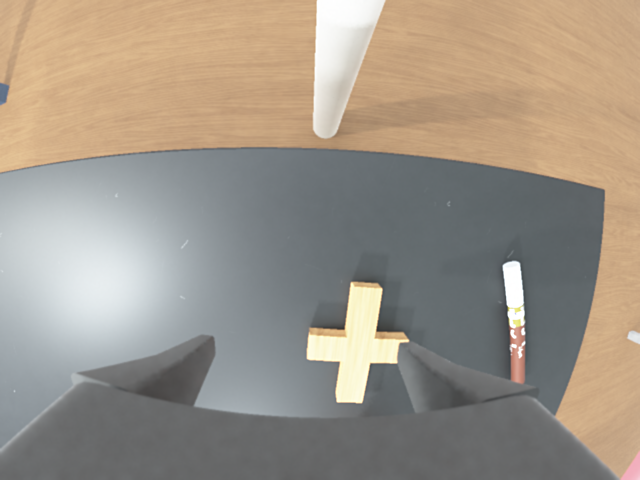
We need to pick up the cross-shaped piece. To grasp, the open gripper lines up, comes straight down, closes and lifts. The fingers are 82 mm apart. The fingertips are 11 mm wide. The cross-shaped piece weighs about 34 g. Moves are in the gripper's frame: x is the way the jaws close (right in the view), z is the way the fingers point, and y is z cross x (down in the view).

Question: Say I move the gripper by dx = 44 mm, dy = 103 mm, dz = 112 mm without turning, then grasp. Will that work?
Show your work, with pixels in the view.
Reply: Open fingertips: (308, 391) and (396, 389)
Their height above the table: 4 mm
Way in: clear.
The fingers overlap it by 11 mm from their tips.
Width at the pads: 21 mm
Once gripped, the pads press on it head-on.
Weight: about 34 g
Center of mass: (357, 346), 52 mm horizontally from the middle of where it's gripped
The pads can hold that.
Answer: Yes.
